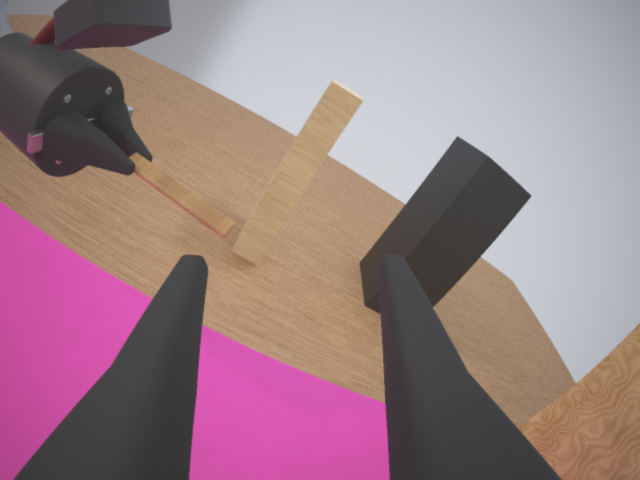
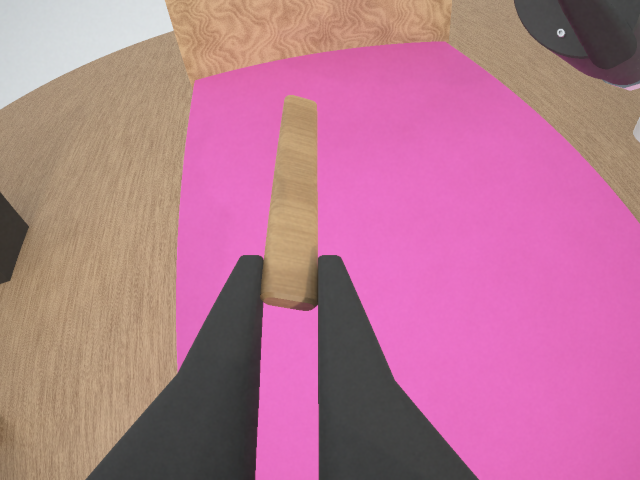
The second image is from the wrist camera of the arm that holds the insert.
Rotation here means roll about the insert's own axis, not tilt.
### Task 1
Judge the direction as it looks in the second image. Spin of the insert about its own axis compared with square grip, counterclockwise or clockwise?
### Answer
clockwise
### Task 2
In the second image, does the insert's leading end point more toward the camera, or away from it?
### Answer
away
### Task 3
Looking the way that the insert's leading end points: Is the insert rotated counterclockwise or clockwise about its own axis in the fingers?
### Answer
clockwise
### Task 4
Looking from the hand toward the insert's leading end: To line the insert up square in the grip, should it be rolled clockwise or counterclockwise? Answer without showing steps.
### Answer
counterclockwise
